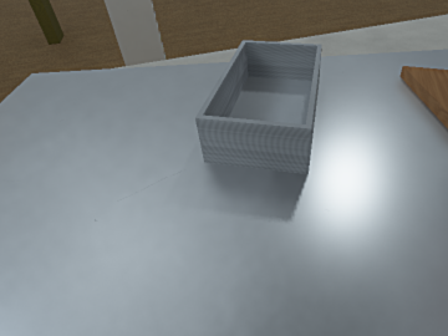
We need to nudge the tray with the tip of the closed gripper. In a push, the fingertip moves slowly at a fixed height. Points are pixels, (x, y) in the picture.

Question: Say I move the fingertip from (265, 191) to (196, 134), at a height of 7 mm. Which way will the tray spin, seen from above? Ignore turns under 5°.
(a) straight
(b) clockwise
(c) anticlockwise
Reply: b
